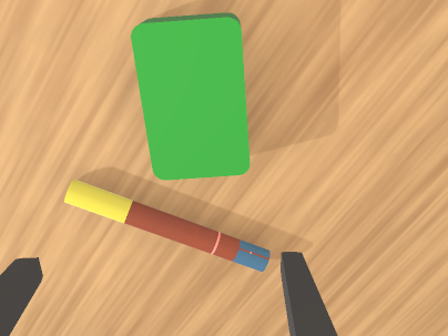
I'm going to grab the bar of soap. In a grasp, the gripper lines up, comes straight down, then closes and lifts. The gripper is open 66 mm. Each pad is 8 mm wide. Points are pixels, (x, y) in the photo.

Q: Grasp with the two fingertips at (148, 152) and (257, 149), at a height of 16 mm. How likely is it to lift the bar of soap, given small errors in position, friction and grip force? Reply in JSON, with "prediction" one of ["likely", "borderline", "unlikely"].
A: {"prediction": "likely"}
